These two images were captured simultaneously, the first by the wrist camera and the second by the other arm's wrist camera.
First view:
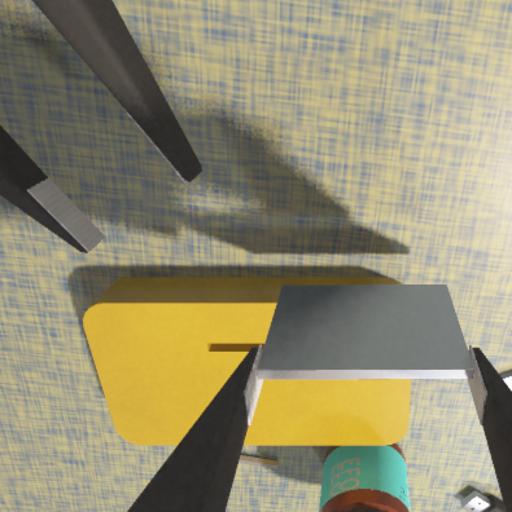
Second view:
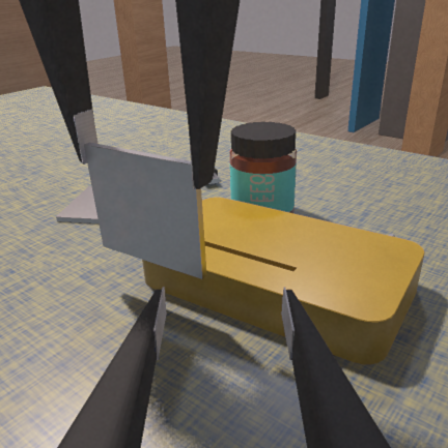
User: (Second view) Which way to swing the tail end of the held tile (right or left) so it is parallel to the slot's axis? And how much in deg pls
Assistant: 0°
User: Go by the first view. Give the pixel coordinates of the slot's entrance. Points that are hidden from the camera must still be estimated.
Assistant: (284, 347)
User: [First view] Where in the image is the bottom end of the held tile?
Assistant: (364, 288)
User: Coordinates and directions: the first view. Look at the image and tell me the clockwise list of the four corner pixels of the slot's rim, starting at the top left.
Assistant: (207, 343), (361, 343), (361, 351), (208, 351)
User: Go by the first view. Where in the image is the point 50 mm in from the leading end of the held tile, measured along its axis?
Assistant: (365, 361)
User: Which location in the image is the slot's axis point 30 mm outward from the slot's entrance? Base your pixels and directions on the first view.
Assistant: (273, 391)
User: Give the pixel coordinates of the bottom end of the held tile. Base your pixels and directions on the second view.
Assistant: (152, 260)
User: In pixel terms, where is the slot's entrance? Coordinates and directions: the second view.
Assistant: (237, 252)
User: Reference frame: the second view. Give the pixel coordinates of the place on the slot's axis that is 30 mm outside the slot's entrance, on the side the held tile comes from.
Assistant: (236, 200)
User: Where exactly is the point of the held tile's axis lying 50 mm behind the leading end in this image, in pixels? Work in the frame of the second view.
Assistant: (139, 167)
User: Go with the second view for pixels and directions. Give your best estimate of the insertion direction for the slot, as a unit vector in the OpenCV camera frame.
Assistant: [0.03, 0.86, 0.50]
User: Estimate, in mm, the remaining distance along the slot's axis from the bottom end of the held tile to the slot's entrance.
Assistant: 0 mm
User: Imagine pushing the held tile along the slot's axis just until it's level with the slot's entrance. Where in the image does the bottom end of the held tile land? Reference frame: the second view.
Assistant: (152, 261)
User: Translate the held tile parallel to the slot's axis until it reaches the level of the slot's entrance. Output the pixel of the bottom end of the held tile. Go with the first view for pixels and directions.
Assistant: (364, 288)
